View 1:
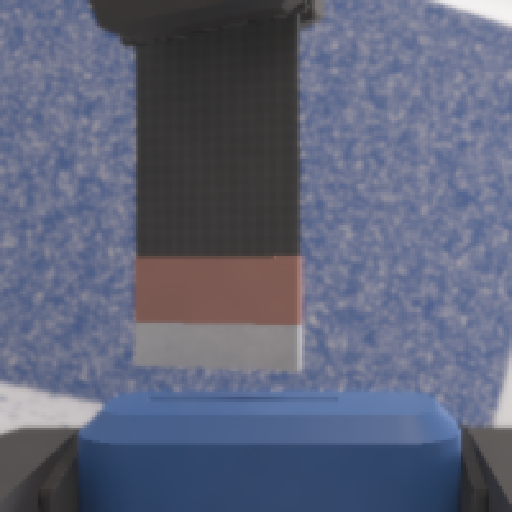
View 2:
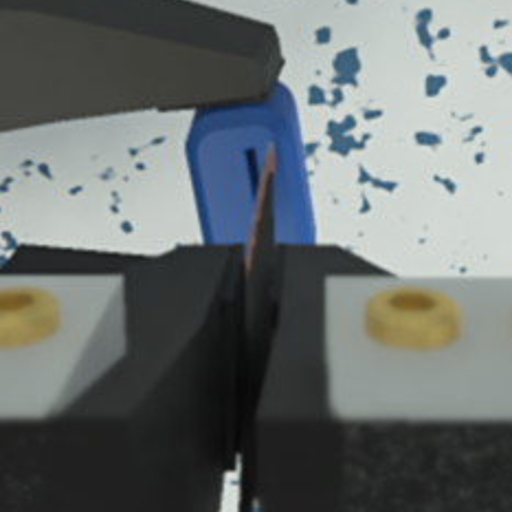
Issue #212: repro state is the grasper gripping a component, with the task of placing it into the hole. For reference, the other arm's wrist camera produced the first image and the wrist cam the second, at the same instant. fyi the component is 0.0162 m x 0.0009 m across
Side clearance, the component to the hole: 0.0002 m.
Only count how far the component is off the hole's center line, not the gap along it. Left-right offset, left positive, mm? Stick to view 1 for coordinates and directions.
2.3 mm
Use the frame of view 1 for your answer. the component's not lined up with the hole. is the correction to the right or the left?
to the right
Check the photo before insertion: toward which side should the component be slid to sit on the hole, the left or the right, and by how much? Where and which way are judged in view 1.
The right, 2.3 mm
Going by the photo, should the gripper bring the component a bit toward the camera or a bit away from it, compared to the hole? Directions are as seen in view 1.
A bit toward the camera, 0.9 mm.
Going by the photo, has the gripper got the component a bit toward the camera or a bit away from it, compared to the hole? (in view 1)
A bit away from the camera, 0.9 mm.
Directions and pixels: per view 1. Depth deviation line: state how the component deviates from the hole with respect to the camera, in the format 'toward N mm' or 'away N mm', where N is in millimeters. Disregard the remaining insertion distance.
away 0.9 mm
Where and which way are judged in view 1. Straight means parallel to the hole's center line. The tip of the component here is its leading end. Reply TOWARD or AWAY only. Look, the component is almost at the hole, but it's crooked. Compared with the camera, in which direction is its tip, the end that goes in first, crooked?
TOWARD
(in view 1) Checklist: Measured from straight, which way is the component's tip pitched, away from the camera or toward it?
The tip is pitched 3° toward the camera.
